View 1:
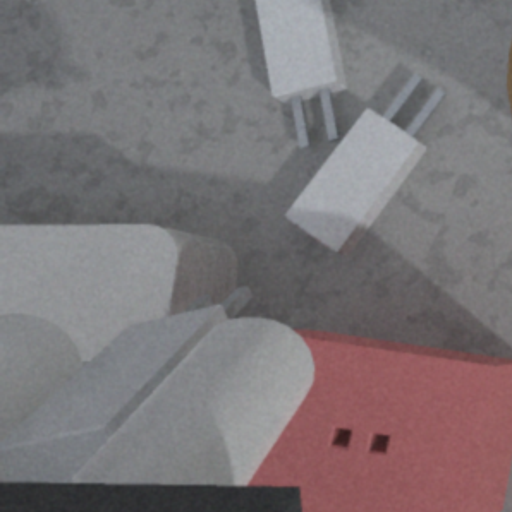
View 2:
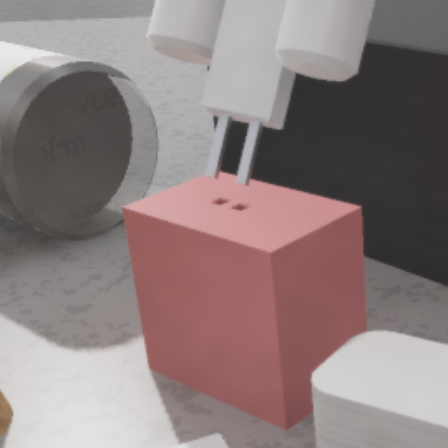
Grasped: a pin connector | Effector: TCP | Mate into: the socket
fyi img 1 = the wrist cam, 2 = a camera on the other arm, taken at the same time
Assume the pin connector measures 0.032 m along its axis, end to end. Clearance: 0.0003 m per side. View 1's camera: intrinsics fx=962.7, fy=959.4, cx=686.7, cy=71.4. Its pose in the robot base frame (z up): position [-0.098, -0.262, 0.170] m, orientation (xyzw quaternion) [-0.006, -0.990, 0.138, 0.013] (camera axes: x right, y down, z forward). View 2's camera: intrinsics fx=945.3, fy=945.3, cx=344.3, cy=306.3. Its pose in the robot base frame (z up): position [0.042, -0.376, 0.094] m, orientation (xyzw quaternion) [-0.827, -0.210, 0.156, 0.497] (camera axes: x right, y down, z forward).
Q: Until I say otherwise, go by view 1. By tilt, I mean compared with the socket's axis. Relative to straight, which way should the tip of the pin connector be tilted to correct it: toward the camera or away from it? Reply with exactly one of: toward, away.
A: away
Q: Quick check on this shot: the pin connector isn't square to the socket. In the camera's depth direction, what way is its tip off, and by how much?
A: Toward the camera, 4°
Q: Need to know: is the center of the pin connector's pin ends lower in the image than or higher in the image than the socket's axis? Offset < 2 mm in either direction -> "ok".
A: Higher
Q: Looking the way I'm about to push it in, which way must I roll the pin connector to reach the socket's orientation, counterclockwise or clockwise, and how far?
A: Clockwise, 22°.
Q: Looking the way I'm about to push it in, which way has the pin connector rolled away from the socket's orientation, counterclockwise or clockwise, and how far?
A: Counterclockwise, 22°.
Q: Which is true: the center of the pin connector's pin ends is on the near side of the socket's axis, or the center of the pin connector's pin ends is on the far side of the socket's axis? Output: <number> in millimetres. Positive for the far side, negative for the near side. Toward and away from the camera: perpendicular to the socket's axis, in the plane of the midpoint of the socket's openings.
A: 13.2
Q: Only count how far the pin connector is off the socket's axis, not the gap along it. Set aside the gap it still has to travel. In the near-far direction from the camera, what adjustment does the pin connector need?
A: Move it nearer the camera.
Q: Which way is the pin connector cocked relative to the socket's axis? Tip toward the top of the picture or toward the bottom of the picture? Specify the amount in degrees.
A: Up, 30 degrees
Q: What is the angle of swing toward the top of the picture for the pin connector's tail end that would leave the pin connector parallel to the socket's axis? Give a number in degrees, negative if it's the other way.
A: 30
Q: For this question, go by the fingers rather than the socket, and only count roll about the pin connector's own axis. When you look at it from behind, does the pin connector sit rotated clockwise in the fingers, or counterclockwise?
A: counterclockwise
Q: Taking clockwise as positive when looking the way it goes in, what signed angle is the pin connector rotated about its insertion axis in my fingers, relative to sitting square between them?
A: -15°
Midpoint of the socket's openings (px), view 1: (359, 440)
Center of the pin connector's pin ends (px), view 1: (225, 296)
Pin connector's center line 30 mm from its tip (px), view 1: (77, 449)
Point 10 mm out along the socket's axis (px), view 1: (334, 448)
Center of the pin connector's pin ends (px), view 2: (226, 180)
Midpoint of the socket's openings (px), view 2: (230, 204)
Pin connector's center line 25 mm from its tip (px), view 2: (265, 18)
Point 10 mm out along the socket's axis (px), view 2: (224, 150)
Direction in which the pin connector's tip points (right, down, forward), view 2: [-0.24, 0.97, 0.02]
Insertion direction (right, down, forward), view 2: [0.05, 0.89, 0.46]
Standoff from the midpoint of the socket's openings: 12.4 mm
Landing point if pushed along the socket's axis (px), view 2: (235, 255)
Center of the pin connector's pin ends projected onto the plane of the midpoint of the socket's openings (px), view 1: (265, 300)
